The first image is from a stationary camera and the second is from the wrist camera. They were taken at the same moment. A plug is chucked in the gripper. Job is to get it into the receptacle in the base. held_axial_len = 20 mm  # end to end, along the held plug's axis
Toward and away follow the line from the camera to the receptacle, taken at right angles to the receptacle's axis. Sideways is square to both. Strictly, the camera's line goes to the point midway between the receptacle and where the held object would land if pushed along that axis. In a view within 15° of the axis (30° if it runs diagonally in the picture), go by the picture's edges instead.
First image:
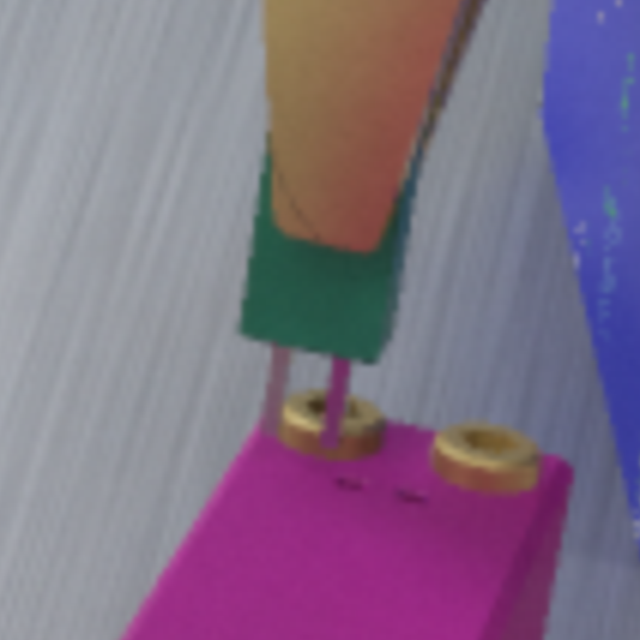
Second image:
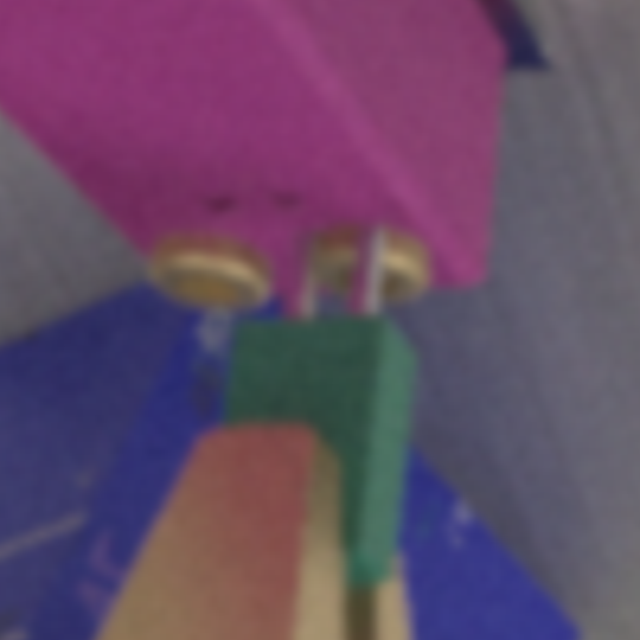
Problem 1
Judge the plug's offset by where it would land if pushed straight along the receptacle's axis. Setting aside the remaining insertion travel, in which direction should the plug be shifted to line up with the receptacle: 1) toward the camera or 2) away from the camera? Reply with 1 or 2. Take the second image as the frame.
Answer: 2

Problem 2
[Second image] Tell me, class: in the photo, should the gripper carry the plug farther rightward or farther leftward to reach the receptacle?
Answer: It should carry it farther leftward.

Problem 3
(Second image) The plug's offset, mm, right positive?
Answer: 4.5 mm
